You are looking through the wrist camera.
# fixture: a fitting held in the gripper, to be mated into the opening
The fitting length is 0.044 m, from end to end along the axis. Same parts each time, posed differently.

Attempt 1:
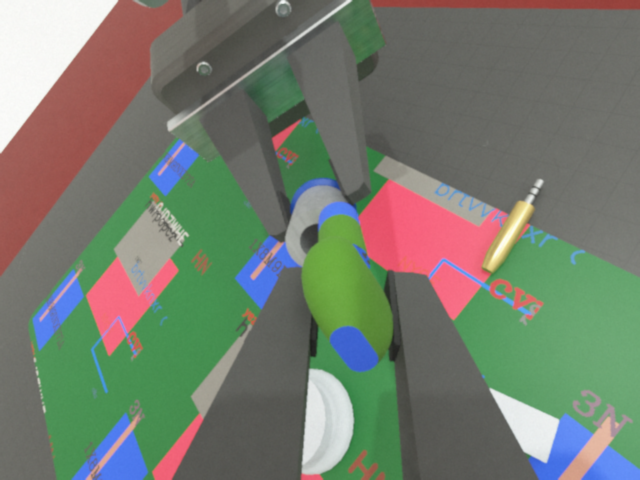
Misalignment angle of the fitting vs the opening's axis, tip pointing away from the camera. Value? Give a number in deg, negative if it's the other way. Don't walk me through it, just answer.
0

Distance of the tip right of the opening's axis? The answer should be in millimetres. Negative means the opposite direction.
4.2

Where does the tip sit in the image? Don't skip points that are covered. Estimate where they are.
[338, 220]

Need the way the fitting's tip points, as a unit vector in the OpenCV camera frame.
[0.00, -0.43, 0.90]

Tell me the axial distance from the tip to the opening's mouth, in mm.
0.4

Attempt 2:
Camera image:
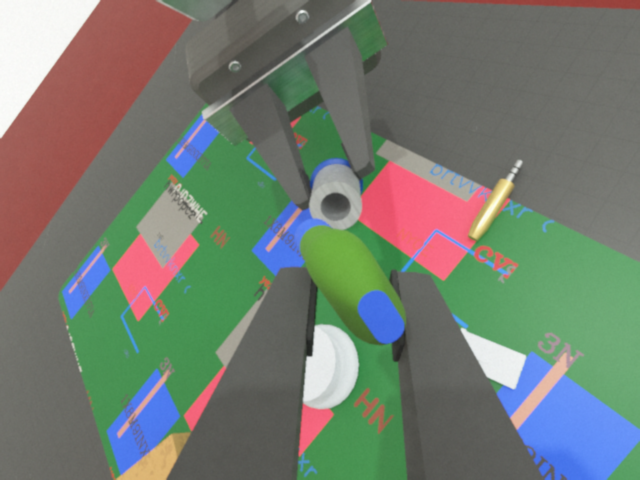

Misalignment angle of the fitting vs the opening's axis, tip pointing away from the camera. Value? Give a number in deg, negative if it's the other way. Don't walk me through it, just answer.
14

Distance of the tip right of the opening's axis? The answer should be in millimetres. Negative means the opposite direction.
-5.4

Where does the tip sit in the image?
[313, 237]

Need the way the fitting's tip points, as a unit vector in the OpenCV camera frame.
[-0.22, -0.24, 0.95]

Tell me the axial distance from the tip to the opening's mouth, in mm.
31.0

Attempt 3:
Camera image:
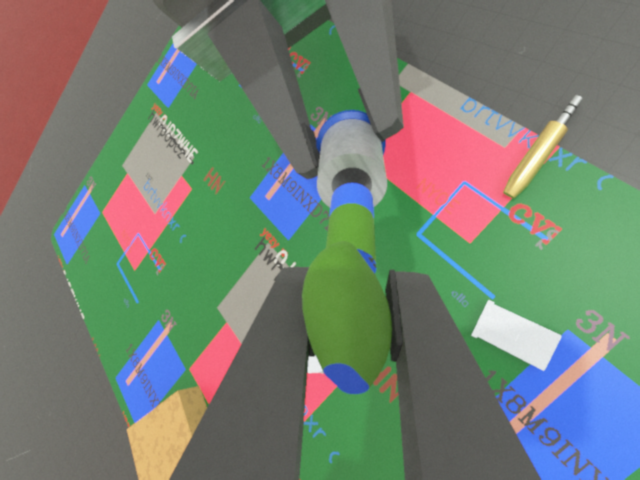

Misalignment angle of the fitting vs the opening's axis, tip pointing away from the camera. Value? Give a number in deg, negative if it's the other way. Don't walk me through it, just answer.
0

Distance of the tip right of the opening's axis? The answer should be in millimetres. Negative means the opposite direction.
0.0

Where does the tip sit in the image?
[352, 200]

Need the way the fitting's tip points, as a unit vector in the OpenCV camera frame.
[0.08, -0.64, 0.77]

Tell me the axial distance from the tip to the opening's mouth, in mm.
6.6
